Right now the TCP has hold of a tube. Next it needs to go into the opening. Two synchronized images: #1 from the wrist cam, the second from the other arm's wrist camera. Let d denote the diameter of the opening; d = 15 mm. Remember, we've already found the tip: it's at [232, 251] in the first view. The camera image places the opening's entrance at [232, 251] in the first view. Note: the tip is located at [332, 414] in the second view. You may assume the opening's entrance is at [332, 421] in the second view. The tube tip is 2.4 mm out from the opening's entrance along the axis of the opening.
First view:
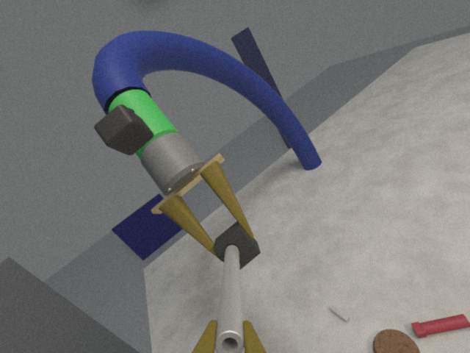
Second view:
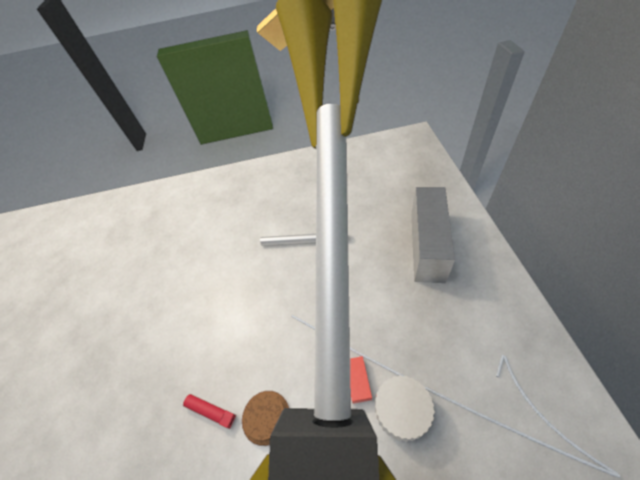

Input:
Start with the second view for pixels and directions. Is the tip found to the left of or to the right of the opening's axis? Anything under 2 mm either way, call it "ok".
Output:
ok
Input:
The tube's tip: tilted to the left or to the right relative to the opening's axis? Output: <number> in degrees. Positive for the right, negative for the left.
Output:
0
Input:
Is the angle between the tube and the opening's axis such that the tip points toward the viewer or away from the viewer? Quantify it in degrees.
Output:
0°
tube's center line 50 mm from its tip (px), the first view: [231, 271]
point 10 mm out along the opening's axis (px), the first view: [231, 254]
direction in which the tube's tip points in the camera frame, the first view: [0.00, -0.03, 1.00]
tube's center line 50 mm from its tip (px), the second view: [332, 286]
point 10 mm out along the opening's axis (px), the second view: [332, 393]
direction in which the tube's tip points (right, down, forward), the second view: [-0.01, 0.97, -0.25]
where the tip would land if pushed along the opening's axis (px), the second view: [332, 421]
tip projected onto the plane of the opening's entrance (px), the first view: [232, 251]
